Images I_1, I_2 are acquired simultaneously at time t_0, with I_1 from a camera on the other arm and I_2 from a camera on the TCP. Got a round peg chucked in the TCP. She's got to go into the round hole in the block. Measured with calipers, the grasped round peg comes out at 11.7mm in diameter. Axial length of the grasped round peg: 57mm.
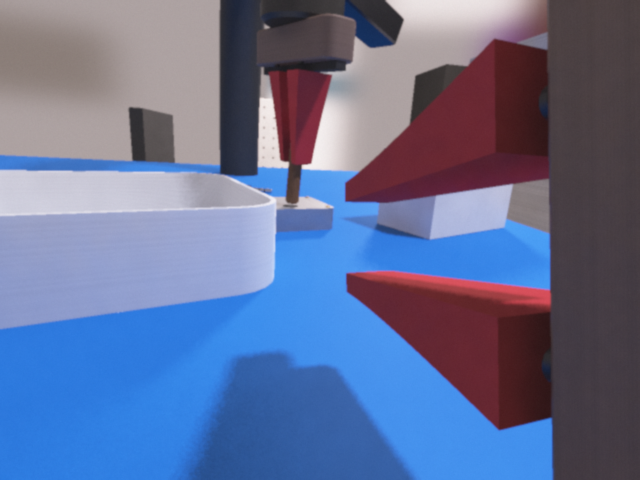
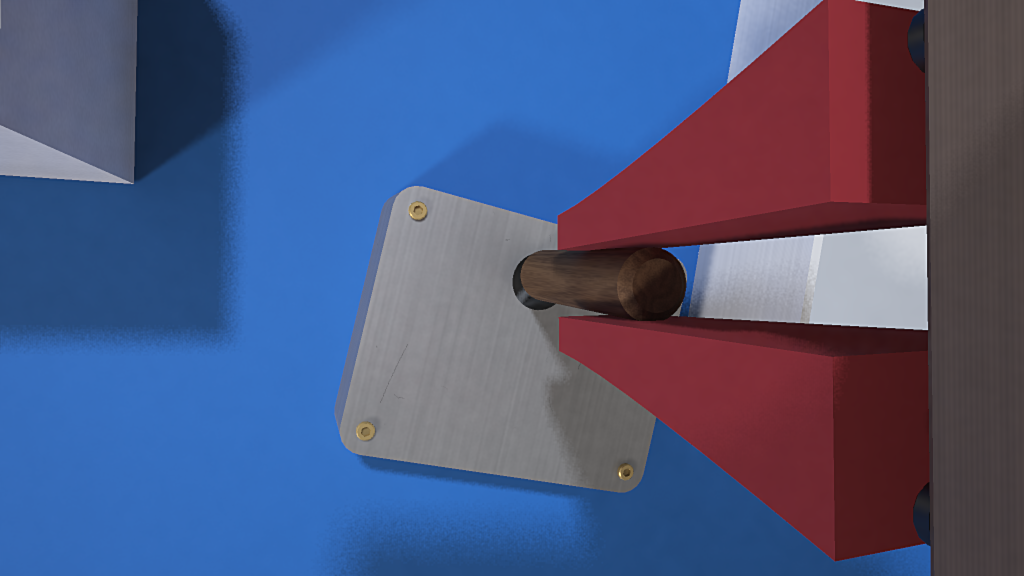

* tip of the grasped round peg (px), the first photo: (291, 203)
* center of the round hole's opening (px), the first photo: (290, 205)
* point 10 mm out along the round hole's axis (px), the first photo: (290, 194)
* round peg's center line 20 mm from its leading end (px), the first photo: (293, 180)
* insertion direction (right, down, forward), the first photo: [-0.06, 0.96, 0.26]
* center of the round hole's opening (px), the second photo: (539, 281)
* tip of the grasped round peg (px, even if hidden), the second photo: (542, 275)
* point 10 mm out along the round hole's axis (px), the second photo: (555, 283)
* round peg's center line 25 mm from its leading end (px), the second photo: (581, 278)
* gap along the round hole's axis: 3 mm
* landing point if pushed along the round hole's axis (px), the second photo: (538, 274)
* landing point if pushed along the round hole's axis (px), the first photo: (291, 206)
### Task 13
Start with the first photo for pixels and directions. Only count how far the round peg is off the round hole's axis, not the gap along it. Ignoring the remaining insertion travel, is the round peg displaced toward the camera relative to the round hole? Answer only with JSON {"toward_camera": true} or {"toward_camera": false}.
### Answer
{"toward_camera": true}
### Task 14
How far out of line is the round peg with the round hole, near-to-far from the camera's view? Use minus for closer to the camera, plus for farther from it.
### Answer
-1 mm
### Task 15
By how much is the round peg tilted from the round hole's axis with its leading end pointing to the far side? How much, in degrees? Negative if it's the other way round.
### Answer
-2
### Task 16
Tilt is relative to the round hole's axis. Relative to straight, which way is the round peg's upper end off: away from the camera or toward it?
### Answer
Its upper end is off away from the camera.
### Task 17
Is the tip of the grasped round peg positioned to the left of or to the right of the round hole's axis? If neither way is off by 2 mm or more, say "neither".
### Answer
neither
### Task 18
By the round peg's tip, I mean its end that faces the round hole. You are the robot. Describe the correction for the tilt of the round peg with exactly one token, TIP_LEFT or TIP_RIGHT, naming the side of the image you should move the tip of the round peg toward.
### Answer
TIP_RIGHT
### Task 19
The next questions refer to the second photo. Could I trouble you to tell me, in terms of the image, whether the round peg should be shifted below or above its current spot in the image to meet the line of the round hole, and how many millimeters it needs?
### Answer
Below, 2 mm
